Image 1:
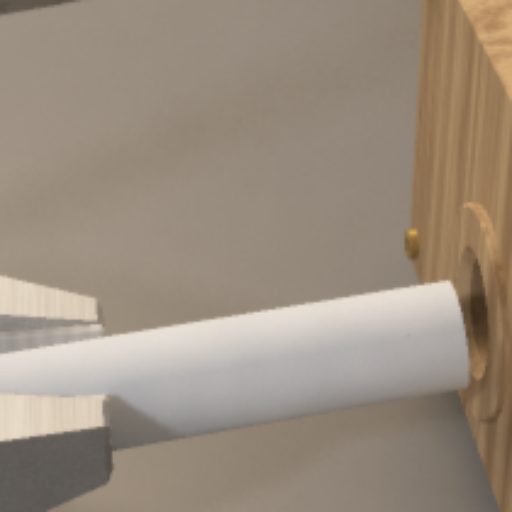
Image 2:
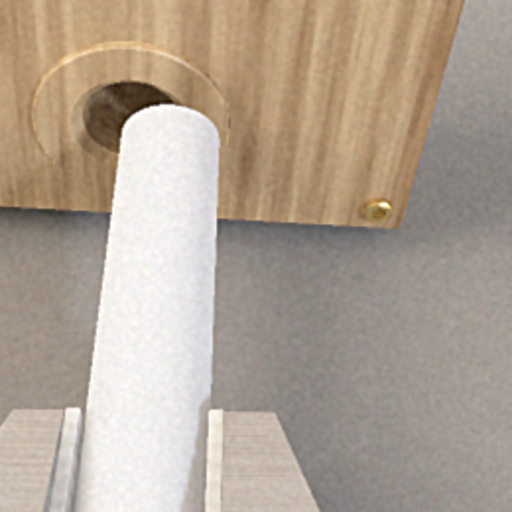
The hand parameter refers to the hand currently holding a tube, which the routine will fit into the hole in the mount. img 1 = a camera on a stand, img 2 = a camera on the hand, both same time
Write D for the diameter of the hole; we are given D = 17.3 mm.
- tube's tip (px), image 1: (456, 334)
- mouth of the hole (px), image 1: (472, 312)
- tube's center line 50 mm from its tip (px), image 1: (123, 391)
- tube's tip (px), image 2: (170, 139)
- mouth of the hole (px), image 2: (131, 126)
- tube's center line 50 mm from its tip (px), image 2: (148, 415)
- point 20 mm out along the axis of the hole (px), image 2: (118, 210)
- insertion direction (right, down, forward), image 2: [0.00, -0.67, 0.74]
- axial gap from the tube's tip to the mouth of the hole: 4.1 mm
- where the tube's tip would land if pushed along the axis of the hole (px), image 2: (172, 123)
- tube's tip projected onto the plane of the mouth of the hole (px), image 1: (483, 332)

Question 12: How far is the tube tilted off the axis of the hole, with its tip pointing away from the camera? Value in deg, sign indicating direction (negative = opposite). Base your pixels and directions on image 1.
-3

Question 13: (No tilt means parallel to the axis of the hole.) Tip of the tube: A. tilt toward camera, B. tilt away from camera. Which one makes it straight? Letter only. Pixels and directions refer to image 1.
B

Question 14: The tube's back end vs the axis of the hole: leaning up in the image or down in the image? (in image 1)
down

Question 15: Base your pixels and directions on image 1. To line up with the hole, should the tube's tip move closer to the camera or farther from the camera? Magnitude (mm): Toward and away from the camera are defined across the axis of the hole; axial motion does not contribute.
farther, 6.6 mm

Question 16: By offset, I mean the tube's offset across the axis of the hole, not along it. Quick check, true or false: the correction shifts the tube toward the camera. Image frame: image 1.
False
